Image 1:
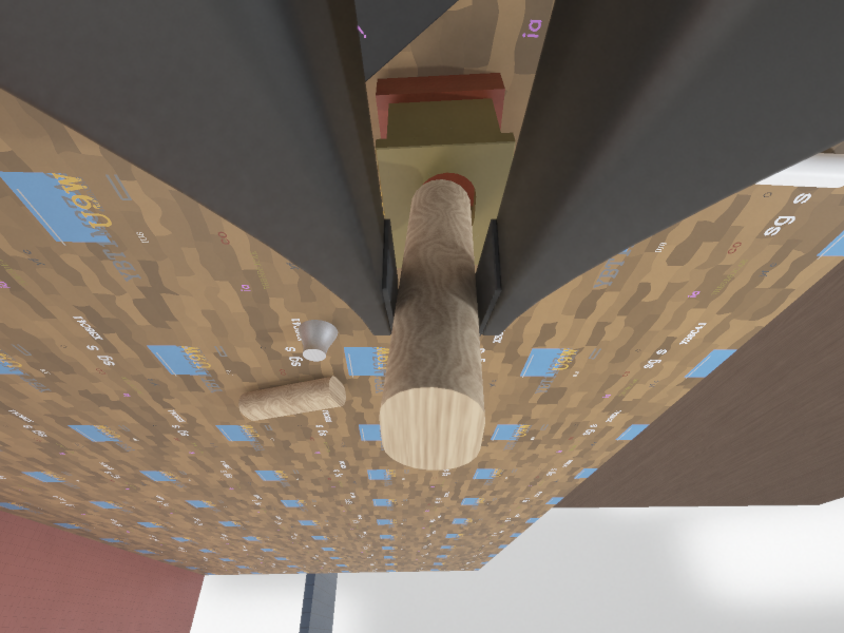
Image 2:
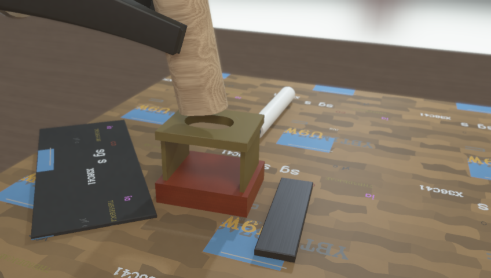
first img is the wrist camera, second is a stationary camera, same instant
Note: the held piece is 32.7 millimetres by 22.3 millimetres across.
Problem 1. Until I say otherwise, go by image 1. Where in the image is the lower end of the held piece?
(440, 220)

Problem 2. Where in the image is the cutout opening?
(446, 209)

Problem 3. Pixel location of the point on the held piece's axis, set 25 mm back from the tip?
(438, 258)

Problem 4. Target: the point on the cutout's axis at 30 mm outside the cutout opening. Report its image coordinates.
(451, 262)

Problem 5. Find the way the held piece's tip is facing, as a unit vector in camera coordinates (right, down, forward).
[0.05, -0.68, 0.73]

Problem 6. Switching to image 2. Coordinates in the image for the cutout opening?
(209, 121)

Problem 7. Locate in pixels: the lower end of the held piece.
(203, 108)

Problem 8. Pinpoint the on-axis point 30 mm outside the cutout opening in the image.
(208, 77)

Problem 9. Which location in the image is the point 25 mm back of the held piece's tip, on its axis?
(195, 71)

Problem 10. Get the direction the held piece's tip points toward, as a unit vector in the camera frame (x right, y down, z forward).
[0.16, 0.89, 0.43]

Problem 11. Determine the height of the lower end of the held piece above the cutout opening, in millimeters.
10 mm

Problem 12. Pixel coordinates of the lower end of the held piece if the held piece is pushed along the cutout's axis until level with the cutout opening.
(203, 122)

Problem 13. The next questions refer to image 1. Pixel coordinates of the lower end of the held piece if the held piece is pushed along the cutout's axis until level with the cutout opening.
(439, 204)

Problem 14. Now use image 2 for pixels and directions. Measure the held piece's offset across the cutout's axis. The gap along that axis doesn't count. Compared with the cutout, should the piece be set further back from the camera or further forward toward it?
Further back

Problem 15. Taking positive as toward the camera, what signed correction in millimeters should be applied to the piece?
-2 mm

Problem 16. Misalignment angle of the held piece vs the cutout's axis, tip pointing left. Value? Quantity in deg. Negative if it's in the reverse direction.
-10

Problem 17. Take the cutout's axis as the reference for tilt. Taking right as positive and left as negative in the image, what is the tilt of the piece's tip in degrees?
10°

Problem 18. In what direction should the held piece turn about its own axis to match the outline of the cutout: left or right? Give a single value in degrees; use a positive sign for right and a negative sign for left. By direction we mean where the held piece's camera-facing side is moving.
2

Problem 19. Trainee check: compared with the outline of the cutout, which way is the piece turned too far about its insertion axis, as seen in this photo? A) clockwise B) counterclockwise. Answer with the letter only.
A

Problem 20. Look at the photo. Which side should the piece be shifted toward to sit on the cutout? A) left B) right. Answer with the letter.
B

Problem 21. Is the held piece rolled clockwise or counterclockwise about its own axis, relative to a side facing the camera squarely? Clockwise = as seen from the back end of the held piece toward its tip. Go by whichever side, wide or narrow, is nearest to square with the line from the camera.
clockwise

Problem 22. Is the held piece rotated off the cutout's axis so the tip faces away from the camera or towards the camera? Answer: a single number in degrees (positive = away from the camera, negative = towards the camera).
0
